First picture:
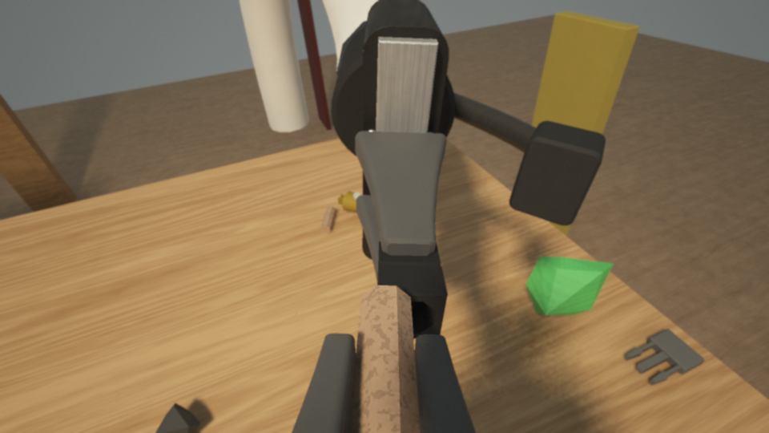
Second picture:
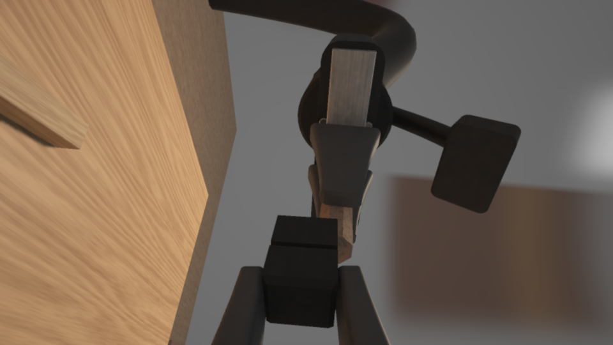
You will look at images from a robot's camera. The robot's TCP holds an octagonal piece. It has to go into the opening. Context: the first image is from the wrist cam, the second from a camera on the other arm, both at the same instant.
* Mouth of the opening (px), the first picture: (411, 318)
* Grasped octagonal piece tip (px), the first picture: (385, 304)
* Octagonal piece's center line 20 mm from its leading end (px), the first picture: (384, 374)
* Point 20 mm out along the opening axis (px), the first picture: (418, 387)
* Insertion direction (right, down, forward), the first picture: [-0.02, -0.55, 0.84]
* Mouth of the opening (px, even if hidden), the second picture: (307, 238)
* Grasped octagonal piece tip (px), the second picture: (333, 249)
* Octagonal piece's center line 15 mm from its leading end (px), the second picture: (335, 221)
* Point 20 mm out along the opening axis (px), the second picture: (311, 200)
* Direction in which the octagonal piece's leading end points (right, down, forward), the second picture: [-0.13, 0.48, -0.87]
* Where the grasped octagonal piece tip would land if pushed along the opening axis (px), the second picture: (333, 257)
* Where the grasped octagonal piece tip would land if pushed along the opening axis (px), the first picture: (385, 294)
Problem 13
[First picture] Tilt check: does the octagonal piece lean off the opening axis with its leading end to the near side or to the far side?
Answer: Far side
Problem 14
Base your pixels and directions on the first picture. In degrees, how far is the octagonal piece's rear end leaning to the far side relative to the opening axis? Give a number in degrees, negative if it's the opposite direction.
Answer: -3
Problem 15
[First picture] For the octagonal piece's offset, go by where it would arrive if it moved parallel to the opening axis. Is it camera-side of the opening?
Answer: Yes.
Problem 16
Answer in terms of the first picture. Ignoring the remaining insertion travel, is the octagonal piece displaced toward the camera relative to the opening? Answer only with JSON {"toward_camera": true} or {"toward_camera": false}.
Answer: {"toward_camera": true}
